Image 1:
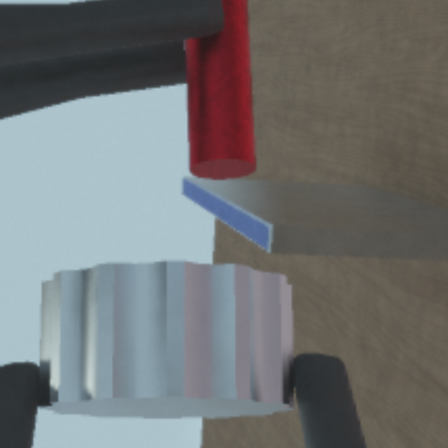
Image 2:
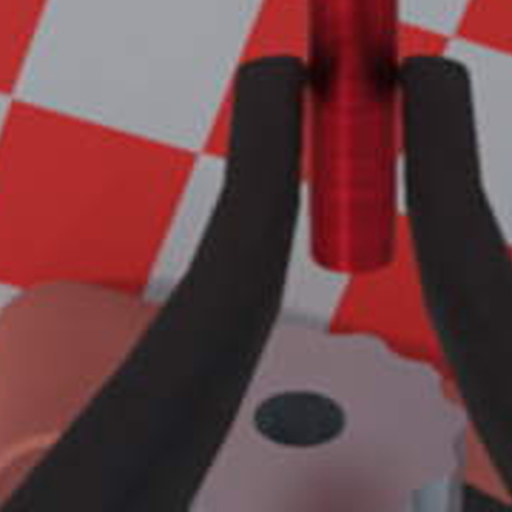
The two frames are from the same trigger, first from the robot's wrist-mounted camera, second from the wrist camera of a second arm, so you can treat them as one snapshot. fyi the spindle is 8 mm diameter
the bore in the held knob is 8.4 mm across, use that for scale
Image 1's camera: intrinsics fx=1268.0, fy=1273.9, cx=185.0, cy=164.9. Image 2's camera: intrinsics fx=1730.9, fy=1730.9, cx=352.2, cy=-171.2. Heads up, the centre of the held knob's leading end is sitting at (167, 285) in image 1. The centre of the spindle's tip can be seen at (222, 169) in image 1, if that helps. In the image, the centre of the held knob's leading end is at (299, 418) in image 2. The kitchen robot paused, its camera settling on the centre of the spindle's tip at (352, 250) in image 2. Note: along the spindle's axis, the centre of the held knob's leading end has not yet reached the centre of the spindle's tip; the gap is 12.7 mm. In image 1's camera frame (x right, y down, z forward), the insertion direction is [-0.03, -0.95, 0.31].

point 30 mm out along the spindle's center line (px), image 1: (233, 425)
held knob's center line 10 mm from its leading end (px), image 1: (166, 369)
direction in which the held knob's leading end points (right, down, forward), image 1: [0.00, -0.96, 0.27]
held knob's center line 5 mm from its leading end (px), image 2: (297, 466)
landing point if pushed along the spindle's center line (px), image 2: (298, 294)
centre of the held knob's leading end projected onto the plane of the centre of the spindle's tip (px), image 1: (164, 183)
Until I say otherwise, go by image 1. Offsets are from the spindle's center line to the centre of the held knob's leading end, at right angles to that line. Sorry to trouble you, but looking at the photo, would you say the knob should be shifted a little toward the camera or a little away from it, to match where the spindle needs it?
toward
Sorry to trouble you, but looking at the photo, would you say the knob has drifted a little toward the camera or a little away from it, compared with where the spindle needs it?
away
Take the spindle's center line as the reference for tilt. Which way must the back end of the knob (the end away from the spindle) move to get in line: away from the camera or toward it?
Toward it
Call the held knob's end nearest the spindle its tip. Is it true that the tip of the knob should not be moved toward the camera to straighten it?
Yes
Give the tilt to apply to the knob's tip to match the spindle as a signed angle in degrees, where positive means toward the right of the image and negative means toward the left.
-1.8°
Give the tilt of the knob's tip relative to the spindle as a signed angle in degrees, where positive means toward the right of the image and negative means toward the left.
+1.8°
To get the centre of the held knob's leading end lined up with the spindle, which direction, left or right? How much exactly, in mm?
right, 7.1 mm
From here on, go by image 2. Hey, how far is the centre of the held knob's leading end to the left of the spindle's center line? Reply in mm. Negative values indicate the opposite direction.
4.8
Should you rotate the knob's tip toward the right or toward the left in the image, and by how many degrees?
Toward the left, 2.4°
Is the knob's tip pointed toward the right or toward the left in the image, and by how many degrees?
Toward the right, 2.4°
